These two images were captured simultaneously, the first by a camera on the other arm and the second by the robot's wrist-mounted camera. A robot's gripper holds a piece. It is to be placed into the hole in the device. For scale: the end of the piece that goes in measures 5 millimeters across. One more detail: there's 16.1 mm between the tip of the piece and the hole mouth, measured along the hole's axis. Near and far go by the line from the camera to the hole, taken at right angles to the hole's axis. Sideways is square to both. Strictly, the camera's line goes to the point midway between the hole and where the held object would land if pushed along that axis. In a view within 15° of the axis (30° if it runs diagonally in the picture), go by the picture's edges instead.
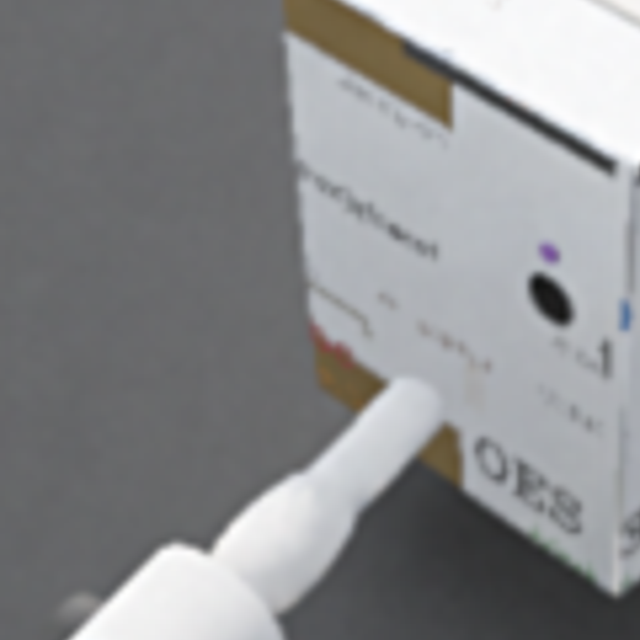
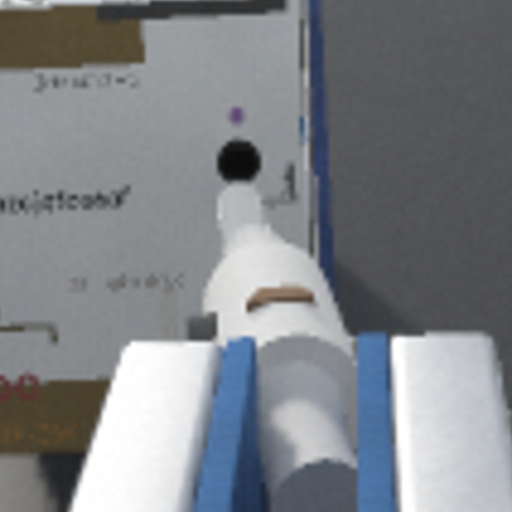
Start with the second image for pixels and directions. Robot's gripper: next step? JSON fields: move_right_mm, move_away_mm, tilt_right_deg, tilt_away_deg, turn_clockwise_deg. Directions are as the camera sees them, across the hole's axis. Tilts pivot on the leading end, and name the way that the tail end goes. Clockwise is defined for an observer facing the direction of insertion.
{"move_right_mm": -0.6, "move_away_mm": 0.9, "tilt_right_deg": -8, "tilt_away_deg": 0, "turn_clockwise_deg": 0}
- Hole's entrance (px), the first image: (550, 300)
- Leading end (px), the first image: (421, 400)
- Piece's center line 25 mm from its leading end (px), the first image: (217, 612)
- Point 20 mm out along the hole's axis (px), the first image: (380, 430)
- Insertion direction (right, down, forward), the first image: [0.64, -0.51, 0.58]
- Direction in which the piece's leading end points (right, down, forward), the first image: [0.53, -0.58, 0.62]
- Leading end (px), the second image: (239, 205)
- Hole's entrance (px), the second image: (238, 162)
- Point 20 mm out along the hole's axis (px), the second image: (231, 227)
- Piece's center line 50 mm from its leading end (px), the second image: (307, 455)
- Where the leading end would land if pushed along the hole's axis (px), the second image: (244, 154)
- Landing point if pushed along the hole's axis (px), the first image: (556, 296)
